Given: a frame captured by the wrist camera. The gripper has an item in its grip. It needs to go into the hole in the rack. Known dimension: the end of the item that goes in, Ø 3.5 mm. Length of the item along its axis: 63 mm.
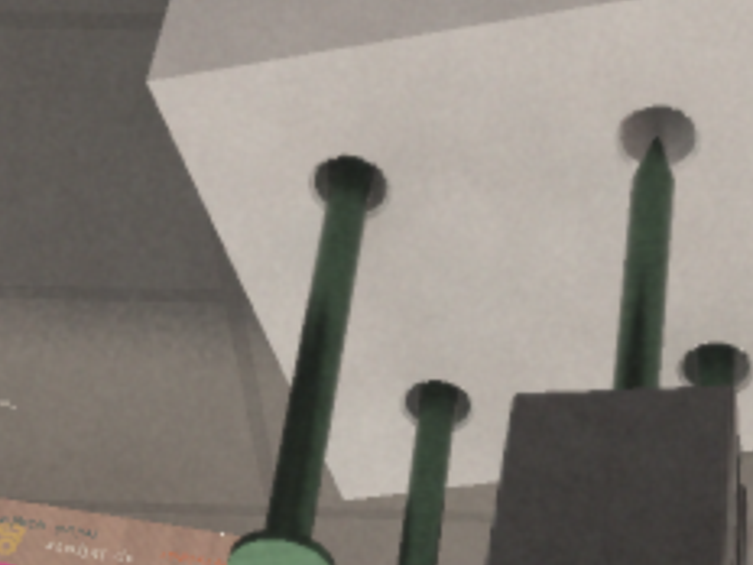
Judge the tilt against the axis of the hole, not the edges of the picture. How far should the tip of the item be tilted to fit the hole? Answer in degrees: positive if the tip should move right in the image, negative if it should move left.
-2°
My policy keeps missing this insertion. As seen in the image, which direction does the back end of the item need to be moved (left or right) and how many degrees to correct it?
Right, 2 degrees
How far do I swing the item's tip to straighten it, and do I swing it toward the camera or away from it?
2°, away from the camera
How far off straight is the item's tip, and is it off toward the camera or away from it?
2°, toward the camera
